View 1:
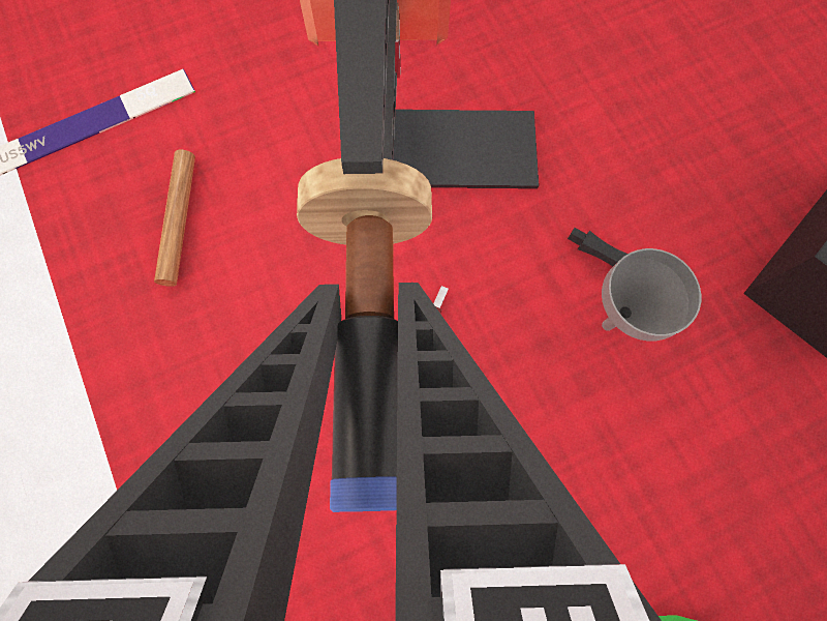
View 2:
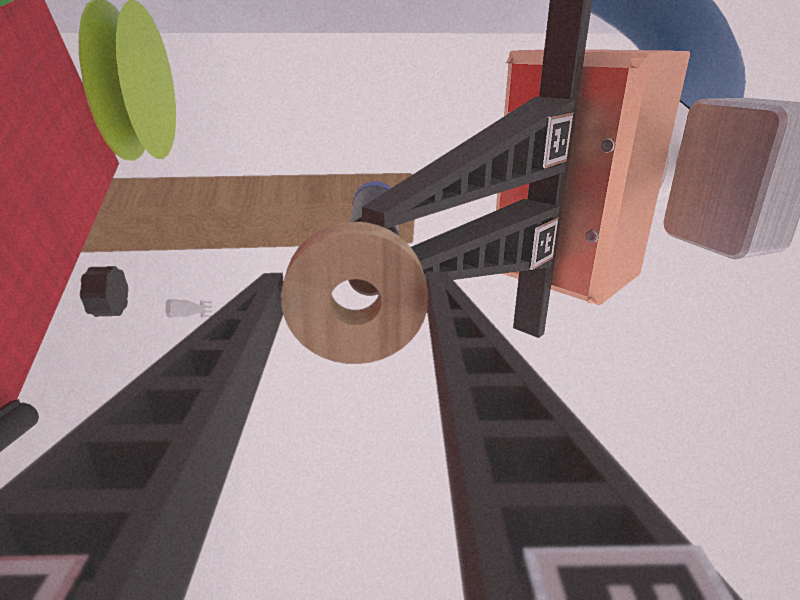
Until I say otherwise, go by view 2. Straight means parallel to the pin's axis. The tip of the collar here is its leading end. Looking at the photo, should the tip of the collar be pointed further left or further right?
It should be pointed further right.
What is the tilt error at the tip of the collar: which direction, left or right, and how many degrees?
Left, 4°
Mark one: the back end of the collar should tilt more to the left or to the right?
left
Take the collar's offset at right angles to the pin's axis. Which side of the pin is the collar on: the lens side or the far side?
the far side
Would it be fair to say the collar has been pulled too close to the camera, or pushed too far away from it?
pushed
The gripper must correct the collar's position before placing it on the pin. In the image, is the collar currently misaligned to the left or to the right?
To the left
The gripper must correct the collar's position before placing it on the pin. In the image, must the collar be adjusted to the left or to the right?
To the right
